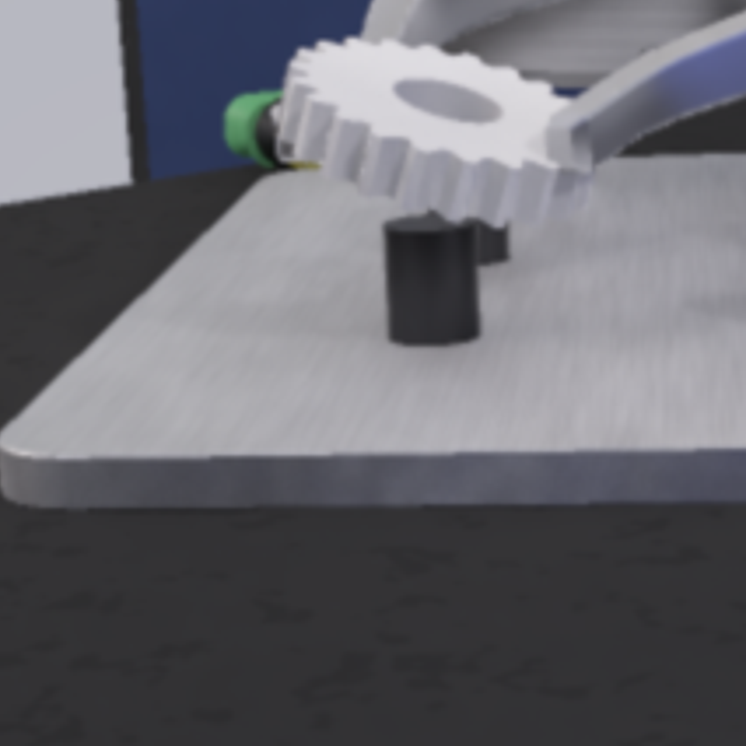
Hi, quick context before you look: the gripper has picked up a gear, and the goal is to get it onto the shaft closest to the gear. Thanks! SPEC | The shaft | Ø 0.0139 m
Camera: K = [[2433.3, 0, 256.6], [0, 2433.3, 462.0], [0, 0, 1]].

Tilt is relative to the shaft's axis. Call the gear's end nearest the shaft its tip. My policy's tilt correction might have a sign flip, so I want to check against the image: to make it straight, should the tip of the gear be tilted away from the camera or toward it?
The tip should be tilted toward the camera.
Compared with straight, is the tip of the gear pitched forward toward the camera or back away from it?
The tip is pitched back away from the camera.
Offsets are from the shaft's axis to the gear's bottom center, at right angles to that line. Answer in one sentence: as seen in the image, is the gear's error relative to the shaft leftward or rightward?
Its error is rightward.
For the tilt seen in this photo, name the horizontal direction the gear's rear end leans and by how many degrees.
Right, 16°
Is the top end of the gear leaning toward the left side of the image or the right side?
Right side
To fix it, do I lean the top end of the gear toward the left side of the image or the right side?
Left side
